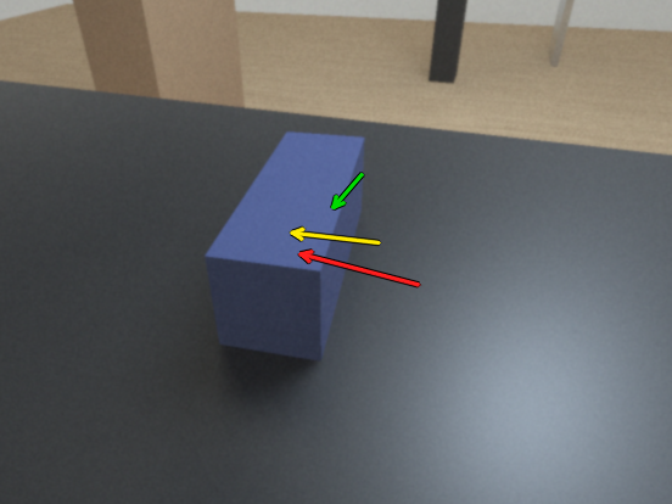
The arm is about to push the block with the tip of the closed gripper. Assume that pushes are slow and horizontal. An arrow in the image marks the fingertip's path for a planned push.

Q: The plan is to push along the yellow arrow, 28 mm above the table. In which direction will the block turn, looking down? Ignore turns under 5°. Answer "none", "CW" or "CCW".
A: CW
